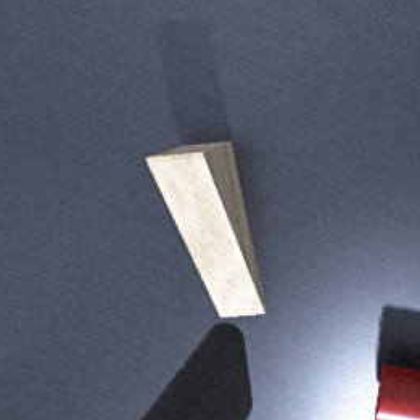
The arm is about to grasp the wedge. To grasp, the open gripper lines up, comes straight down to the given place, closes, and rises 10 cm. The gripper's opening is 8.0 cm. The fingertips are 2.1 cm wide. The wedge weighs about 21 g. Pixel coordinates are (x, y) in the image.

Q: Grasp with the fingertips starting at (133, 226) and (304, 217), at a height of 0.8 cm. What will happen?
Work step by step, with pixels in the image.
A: Way in: clear.
The fingers overlap it by 1.5 cm from their tips.
Width at the pads: 2.2 cm
Once gripped, the pads press on it head-on.
Weight: about 21 g
Center of mass: (212, 216), 0.4 cm horizontally from the middle of where it's gripped
The pads can hold that.
Answer: It's held firmly, and lifts cleanly.
